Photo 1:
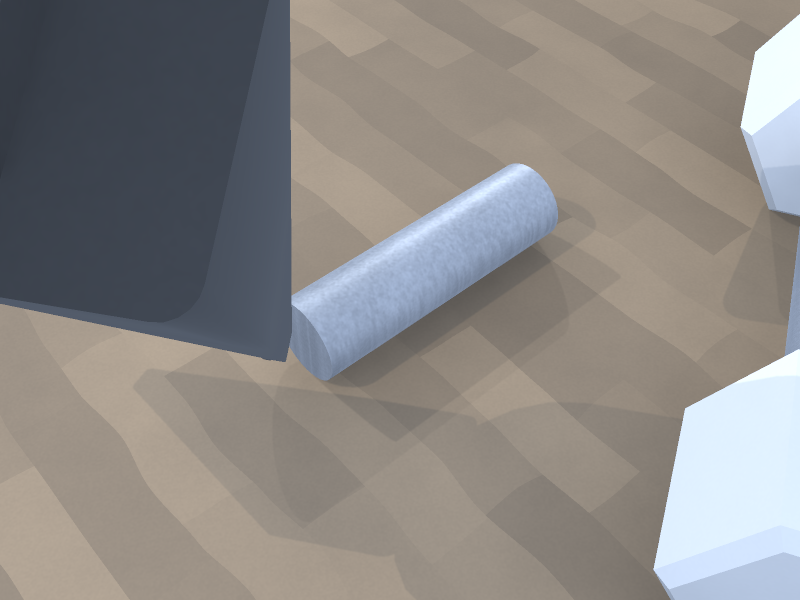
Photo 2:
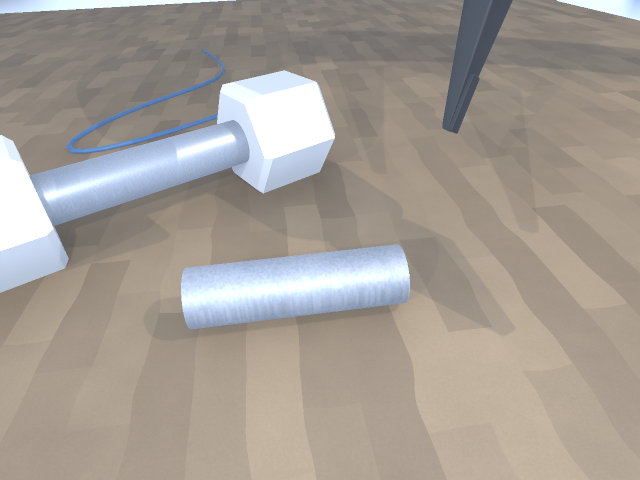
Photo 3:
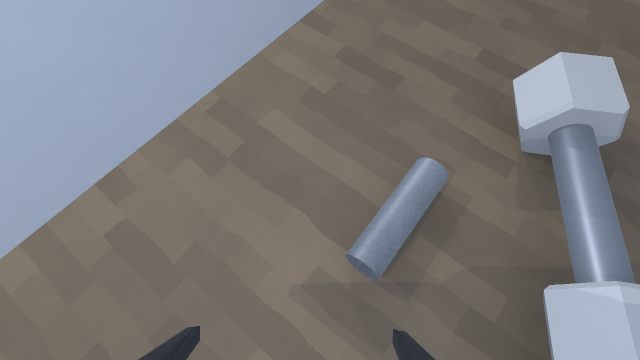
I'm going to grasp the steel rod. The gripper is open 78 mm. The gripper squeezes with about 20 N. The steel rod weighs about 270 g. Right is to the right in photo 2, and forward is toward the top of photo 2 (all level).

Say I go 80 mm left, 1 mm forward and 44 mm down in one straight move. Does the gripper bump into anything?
No.
